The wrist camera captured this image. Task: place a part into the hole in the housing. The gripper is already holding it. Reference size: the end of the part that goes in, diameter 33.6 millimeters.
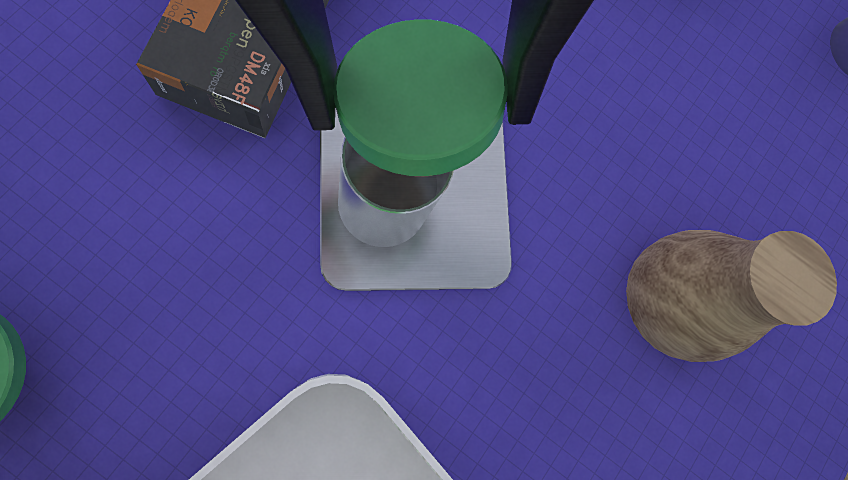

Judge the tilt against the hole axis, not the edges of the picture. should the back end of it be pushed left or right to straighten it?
right

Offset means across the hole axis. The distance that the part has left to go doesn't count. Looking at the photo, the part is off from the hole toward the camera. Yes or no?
No

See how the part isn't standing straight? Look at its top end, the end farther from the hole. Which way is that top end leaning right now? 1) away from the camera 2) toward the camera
1

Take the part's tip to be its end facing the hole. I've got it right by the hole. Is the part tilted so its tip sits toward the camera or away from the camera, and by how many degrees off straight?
Tip toward the camera, 9.1°

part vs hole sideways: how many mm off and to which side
5 mm, right

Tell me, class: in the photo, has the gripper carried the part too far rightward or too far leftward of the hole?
It has carried it too far rightward.

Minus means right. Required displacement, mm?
5 mm
